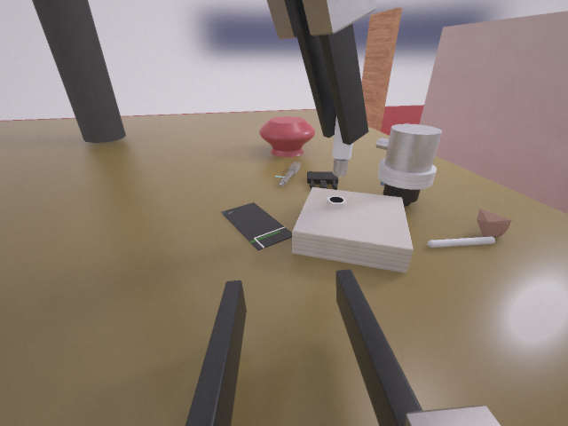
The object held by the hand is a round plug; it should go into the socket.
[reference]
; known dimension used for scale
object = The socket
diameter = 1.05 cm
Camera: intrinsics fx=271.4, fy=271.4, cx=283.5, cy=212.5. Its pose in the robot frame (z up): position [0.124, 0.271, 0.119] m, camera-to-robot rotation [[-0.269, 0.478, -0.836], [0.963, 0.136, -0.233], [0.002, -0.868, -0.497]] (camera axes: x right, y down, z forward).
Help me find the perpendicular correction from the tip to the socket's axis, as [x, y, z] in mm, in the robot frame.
[0.1, 0.0, 0.0]
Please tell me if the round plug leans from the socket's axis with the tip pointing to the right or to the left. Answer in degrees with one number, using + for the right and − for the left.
0
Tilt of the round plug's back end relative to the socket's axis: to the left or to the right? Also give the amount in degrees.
0°
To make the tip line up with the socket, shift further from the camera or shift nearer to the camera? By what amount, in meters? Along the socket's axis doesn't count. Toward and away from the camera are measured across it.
0.0001 m nearer
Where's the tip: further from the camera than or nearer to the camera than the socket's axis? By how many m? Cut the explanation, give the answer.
0.0001 m further
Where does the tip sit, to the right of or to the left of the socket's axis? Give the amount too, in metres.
0.0000 m
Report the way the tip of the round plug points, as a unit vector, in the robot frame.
[0.01, -0.01, -1.00]
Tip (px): (339, 174)
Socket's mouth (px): (336, 199)
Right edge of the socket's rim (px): (343, 200)
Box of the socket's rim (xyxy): [329, 196, 343, 202]
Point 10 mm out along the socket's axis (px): (337, 188)
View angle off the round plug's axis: 69°
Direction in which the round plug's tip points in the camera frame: [-0.01, 0.87, 0.49]
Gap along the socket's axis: 0.0206 m
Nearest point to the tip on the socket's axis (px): (339, 175)
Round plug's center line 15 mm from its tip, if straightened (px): (341, 155)
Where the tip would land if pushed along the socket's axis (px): (336, 199)
